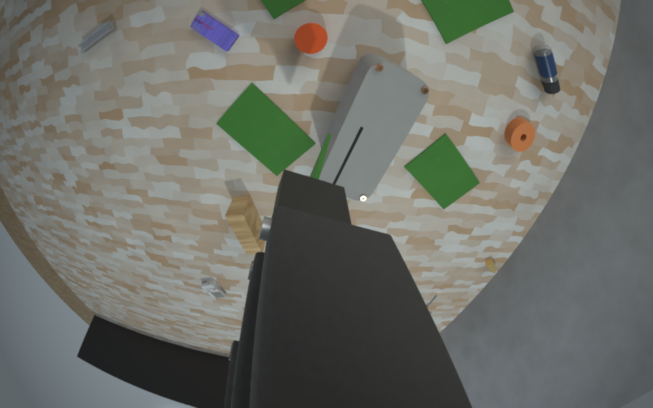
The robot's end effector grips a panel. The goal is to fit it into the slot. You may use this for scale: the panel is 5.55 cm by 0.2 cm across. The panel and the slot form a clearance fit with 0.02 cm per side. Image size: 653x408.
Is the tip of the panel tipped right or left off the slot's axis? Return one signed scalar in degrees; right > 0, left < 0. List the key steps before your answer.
Tip at (313, 171)
10 mm back along its center line: (310, 179)
If it were straight, that would be at (312, 180)
The difference has a component of 1.7 px left
At about 1.67 px/mm, that's 1.7 / 1.67 = 1.0 mm
Its rear end leans asin(1.0 / 10) = 6° that way, so its tip points right
So: +6

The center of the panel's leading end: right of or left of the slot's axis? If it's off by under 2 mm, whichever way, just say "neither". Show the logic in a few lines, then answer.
Tip at (313, 171), slot at (346, 159)
Gap along the axis ≈ 30.9 mm
Pushed straight in, it lands at (316, 149)
Its miss has a component of 30.4 px left
Scale that way ≈ 1.36 px/mm
Offset = 30.4 / 1.36 = 22.4 mm
So: left

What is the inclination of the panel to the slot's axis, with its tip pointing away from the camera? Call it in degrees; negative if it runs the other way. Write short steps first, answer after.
Tip at (313, 171)
10 mm back along its center line: (310, 179)
If it were straight, that would be at (312, 180)
The difference has a component of 0.6 px towards the camera
At about 1.4 px/mm, that's 0.6 / 1.4 = 0.4 mm
Its rear end leans asin(0.4 / 10) = 2° that way, so its tip points away from the camera
So: +2

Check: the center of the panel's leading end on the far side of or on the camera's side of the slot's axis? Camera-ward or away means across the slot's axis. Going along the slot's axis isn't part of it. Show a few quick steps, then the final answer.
Tip at (313, 171), slot at (346, 159)
Gap along the axis ≈ 30.9 mm
Pushed straight in, it lands at (316, 149)
Its miss has a component of 9.8 px towards the camera
Scale that way ≈ 1.19 px/mm
Offset = 9.8 / 1.19 = 8.2 mm
So: camera's side

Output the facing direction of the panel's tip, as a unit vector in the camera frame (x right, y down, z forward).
[0.12, -0.59, 0.80]

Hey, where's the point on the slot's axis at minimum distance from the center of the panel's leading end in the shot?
(348, 182)
